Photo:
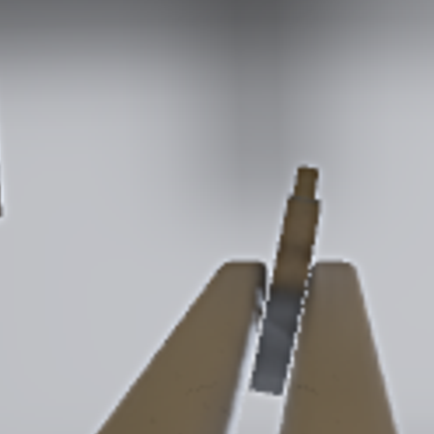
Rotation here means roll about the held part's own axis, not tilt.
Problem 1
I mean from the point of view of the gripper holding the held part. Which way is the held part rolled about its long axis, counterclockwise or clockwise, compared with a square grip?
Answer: clockwise

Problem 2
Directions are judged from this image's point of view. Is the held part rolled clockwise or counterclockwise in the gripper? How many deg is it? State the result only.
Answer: clockwise, 12°
